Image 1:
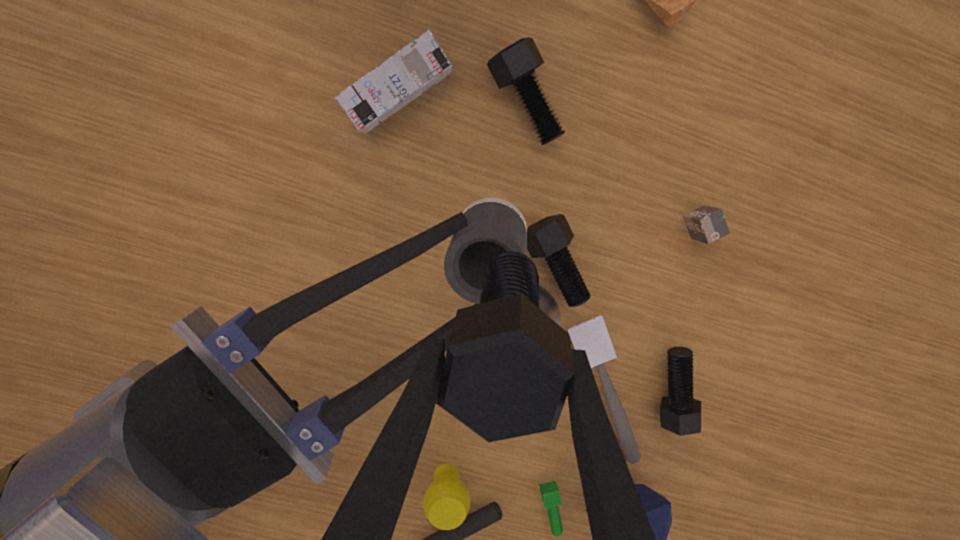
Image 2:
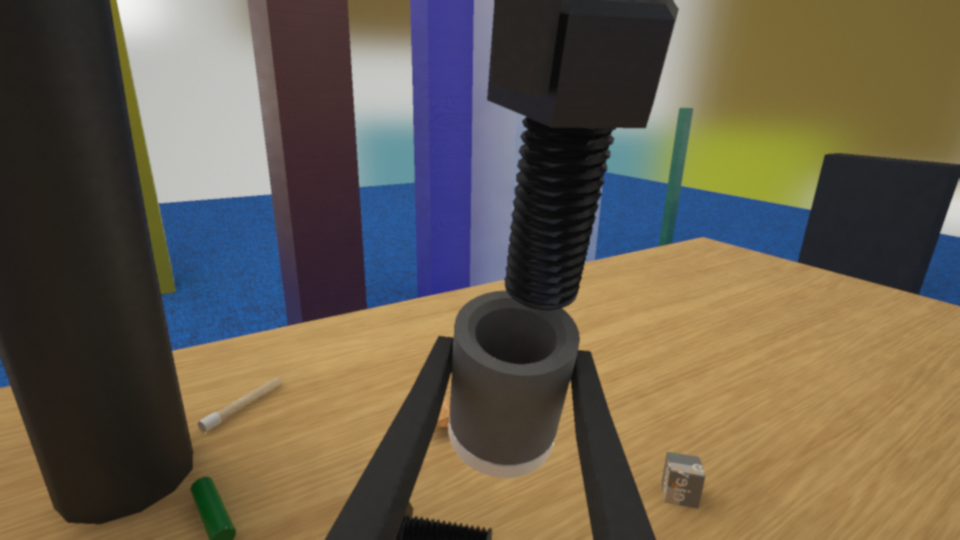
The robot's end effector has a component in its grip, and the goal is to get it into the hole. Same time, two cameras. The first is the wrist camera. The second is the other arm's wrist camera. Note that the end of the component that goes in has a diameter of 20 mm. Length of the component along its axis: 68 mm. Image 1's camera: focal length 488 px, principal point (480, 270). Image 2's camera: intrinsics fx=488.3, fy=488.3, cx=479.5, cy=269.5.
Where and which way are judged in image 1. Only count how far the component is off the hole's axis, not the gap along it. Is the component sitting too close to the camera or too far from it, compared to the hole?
Too close
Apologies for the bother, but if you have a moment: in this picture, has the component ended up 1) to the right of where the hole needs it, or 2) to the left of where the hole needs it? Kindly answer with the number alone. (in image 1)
1
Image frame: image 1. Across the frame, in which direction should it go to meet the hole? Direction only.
left
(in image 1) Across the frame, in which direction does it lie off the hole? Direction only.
right
